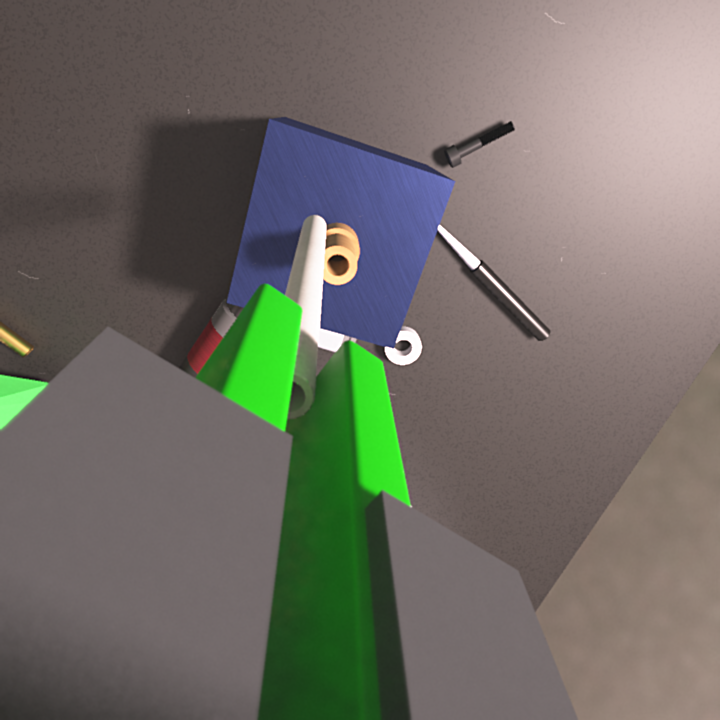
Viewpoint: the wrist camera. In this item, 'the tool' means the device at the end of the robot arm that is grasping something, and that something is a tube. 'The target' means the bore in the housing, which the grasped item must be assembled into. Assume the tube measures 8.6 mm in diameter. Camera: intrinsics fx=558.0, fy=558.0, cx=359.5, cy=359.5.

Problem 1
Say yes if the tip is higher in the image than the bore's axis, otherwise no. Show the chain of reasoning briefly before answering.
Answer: Tip at (314, 226), bore at (337, 265)
Gap along the axis ≈ 8.6 mm
Pushed straight in, it lands at (315, 222)
Its miss has a component of 43.0 px up in the image
Scale that way ≈ 2.54 px/mm
Offset = 43.0 / 2.54 = 16.9 mm
Answer: Yes
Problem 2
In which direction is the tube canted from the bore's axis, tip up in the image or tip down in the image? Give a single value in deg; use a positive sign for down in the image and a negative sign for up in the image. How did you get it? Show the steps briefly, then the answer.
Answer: Tip at (314, 226)
50 mm back along its center line: (308, 262)
If it were straight, that would be at (308, 259)
The difference has a component of 2.3 px down in the image
At about 3.4 px/mm, that's 2.3 / 3.4 = 0.7 mm
Its tail end leans asin(0.7 / 50) = 1° that way, so its tip points up in the image
Answer: -1
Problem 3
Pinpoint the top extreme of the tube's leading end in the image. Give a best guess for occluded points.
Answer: (314, 215)
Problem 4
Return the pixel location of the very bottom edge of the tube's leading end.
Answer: (314, 238)
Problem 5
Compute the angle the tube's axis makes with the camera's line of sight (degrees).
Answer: 12
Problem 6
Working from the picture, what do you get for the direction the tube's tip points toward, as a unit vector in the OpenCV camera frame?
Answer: [-0.04, -0.42, 0.91]
